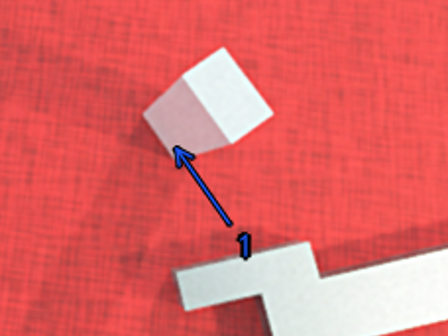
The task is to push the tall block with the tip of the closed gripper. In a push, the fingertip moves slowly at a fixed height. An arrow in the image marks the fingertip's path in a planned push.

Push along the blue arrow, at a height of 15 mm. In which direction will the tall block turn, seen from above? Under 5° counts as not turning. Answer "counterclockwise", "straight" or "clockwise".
clockwise
